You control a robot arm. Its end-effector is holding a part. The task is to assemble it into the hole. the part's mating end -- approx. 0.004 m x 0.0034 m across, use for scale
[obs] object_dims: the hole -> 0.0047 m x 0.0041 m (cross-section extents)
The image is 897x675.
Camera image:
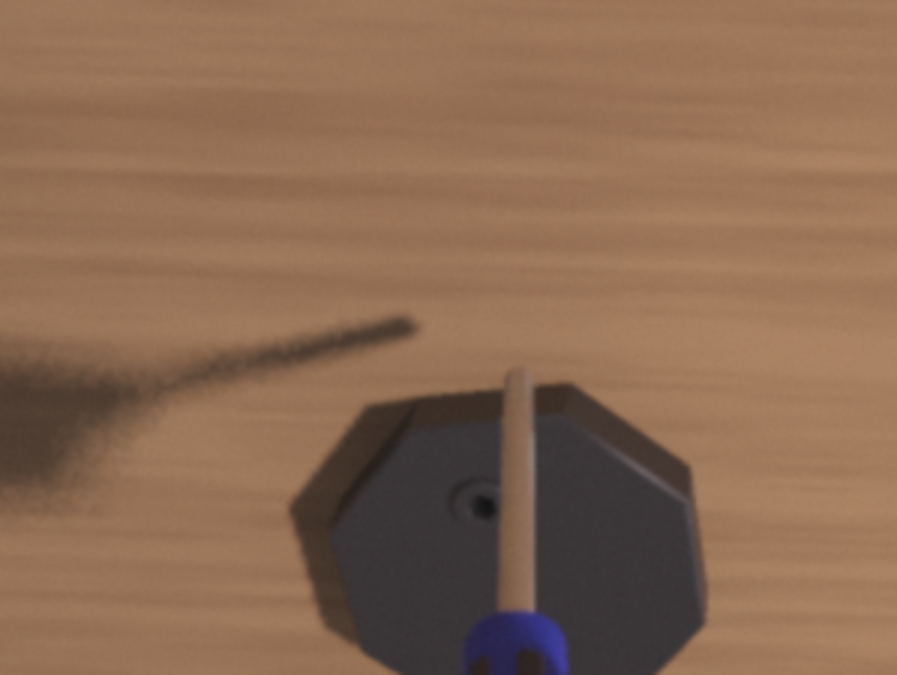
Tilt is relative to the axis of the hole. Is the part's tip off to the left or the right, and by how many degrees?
The left, 7°
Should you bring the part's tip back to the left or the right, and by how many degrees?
The right, 7°
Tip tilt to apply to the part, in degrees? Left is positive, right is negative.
-7°
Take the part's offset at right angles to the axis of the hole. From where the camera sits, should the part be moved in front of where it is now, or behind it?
behind
